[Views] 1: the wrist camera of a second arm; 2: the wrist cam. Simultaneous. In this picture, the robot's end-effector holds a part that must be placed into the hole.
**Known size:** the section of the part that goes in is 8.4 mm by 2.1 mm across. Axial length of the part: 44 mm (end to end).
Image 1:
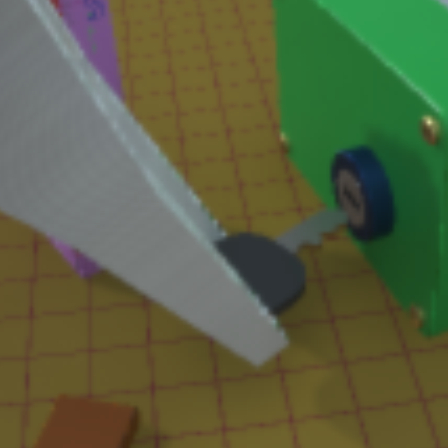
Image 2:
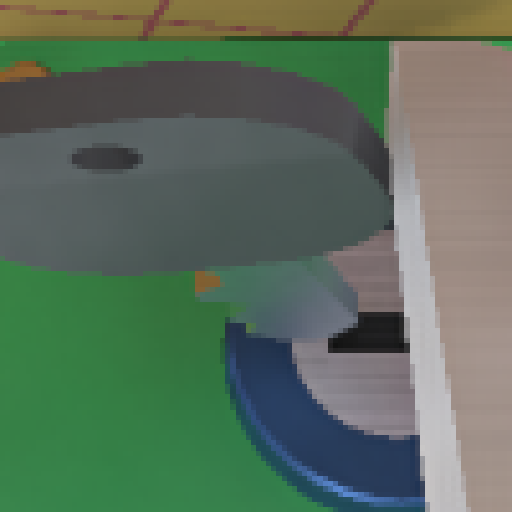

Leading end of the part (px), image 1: (344, 214)
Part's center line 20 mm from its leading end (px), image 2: (216, 237)
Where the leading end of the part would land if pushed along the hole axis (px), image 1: (362, 209)
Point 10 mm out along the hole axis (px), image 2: (406, 292)
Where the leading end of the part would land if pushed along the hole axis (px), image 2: (305, 343)
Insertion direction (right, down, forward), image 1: [0.95, -0.26, 0.16]
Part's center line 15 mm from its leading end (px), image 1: (297, 244)
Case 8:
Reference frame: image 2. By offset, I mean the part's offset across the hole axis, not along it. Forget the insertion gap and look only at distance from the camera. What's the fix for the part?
Move it away from the camera.
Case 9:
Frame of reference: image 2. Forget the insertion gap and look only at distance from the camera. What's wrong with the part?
Too close to the camera.
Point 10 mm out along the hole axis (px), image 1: (313, 208)
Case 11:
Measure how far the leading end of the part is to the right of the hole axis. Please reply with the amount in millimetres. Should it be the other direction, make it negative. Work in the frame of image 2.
-6
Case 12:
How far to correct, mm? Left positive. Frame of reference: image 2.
-6 mm
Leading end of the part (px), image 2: (309, 324)
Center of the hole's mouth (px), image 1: (350, 197)
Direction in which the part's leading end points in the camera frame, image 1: [0.80, -0.43, 0.41]
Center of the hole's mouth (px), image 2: (393, 331)
